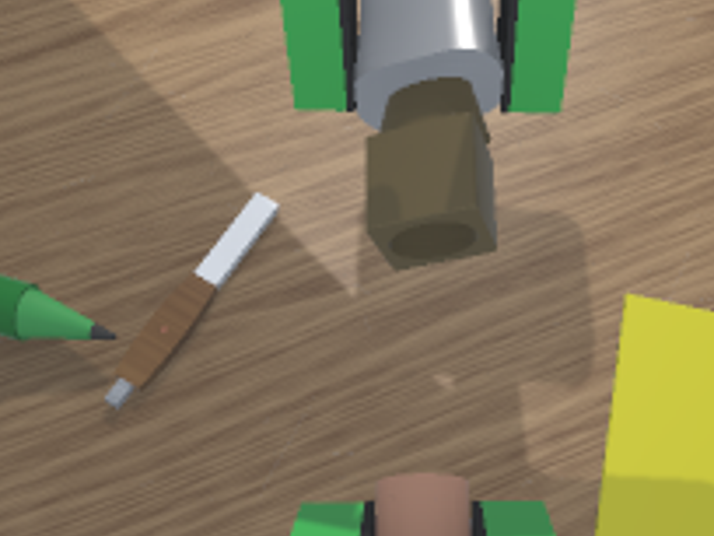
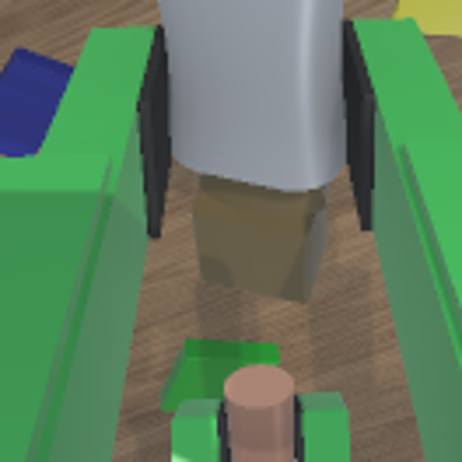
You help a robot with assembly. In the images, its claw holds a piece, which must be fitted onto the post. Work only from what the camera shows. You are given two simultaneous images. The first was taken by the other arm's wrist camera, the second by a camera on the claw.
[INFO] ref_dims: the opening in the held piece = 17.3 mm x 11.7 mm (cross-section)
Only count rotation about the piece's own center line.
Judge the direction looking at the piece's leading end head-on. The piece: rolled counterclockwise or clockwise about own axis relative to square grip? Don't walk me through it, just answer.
counterclockwise

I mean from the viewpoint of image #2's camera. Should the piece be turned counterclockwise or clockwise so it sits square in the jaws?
counterclockwise
